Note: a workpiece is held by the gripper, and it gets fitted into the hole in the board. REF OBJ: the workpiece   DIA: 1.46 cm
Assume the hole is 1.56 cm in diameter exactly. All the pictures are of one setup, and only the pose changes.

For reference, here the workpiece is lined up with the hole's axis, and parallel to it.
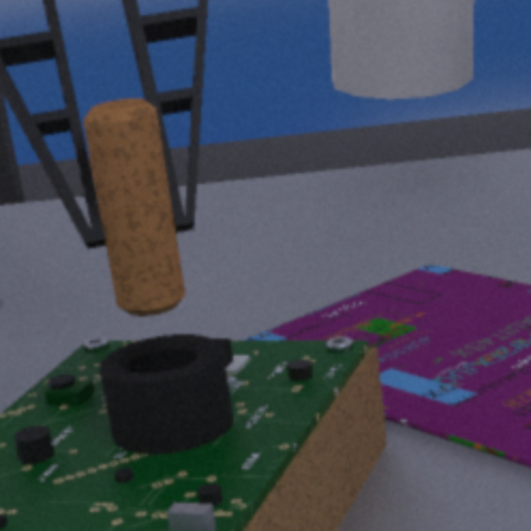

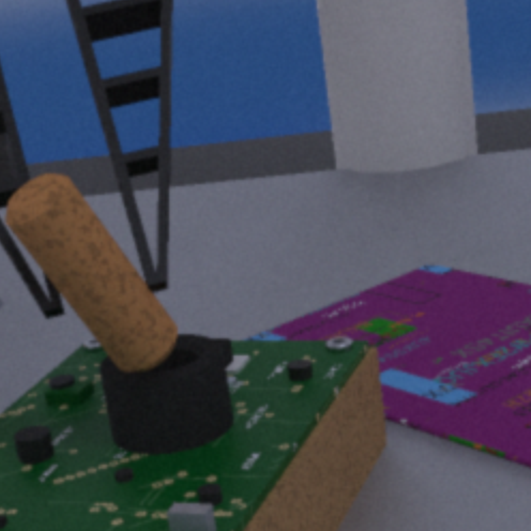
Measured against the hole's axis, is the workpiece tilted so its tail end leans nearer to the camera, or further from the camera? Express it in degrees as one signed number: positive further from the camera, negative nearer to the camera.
-10
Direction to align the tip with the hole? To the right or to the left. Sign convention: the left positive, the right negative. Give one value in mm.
-1.6
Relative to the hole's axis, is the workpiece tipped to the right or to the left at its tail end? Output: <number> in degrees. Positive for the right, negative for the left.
-24
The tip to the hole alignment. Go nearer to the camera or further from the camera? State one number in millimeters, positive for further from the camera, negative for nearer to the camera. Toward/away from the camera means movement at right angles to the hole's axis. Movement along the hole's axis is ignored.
10.6
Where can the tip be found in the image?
[152, 353]
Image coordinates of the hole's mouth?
[160, 356]
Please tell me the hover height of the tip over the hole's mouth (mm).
4.8

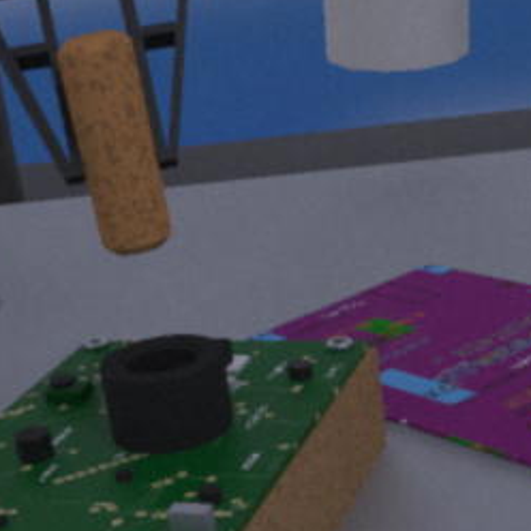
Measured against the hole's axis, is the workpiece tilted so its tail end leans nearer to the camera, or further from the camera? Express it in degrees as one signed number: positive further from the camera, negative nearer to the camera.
0
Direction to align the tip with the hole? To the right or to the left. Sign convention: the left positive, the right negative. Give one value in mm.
-0.6
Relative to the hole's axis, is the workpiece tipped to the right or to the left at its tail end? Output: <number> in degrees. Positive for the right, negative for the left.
-3
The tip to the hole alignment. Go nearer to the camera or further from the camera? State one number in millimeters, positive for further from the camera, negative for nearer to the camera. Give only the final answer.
1.7
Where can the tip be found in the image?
[139, 246]
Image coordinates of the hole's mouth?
[160, 356]
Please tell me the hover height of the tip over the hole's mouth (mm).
24.8

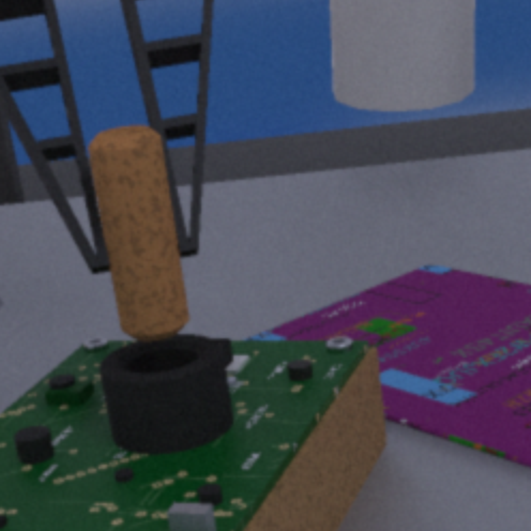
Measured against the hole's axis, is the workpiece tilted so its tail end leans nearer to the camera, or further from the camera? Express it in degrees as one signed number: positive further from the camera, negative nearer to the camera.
0
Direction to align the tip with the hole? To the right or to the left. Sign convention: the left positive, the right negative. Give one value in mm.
0.0
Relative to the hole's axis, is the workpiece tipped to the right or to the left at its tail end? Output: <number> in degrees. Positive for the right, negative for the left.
0
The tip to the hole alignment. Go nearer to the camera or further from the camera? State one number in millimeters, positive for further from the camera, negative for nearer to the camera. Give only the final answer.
0.2
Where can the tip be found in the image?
[156, 331]
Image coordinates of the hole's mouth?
[160, 356]
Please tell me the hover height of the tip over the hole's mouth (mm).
5.6
